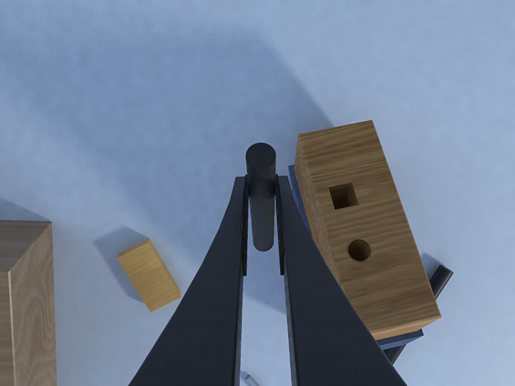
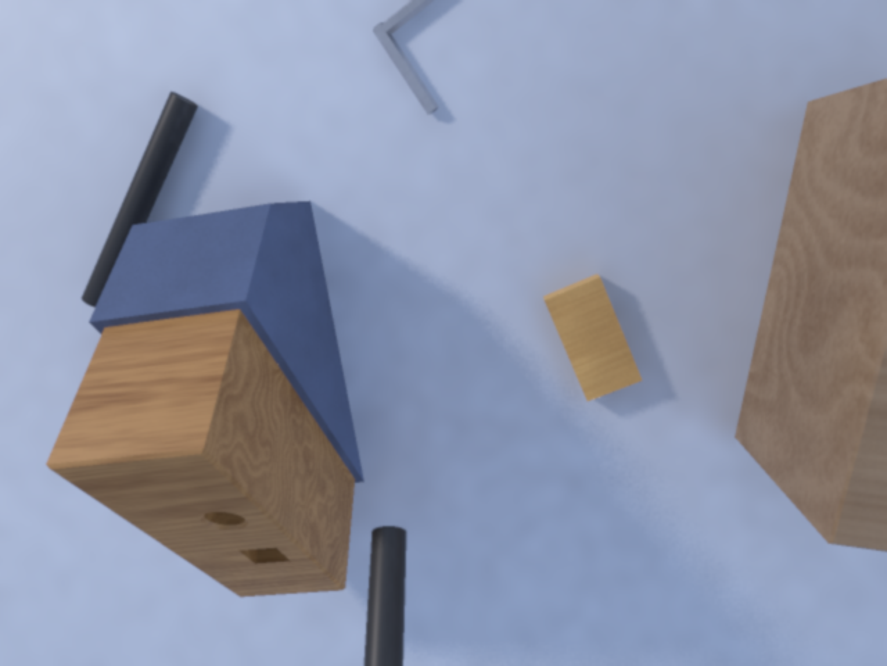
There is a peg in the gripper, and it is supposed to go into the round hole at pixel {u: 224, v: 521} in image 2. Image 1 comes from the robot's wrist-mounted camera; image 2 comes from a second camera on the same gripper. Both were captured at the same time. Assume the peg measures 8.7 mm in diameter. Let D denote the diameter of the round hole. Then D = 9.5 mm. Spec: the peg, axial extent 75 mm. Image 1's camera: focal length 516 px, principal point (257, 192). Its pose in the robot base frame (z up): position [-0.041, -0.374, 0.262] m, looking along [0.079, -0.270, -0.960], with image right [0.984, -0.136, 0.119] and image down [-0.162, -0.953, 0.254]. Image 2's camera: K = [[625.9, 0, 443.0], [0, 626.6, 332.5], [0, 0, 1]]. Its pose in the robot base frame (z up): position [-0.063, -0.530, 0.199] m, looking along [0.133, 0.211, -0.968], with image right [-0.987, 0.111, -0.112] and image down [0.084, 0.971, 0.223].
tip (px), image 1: (263, 241)
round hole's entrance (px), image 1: (359, 249)
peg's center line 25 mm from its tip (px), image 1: (262, 219)
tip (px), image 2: (389, 532)
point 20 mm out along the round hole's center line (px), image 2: (205, 608)
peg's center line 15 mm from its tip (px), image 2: (386, 596)
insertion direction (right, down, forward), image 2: [-0.01, -0.78, 0.63]
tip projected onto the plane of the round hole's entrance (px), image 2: (389, 526)
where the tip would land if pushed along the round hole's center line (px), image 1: (263, 242)
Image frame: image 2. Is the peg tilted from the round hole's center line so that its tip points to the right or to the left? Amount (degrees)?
0 degrees
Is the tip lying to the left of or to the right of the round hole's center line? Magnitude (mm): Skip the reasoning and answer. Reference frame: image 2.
39.8 mm right
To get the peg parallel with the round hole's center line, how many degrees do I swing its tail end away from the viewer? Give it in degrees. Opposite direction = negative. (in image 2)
-1
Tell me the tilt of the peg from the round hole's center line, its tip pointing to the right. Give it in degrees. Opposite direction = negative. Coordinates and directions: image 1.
1
